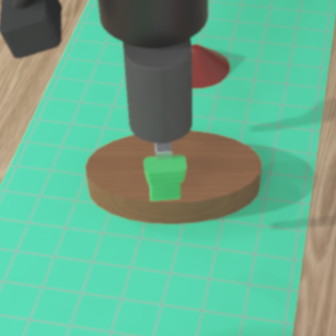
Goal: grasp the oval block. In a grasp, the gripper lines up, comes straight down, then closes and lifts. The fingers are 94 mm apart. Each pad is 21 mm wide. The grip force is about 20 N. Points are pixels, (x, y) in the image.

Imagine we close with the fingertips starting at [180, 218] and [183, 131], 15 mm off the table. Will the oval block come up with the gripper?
Yes.
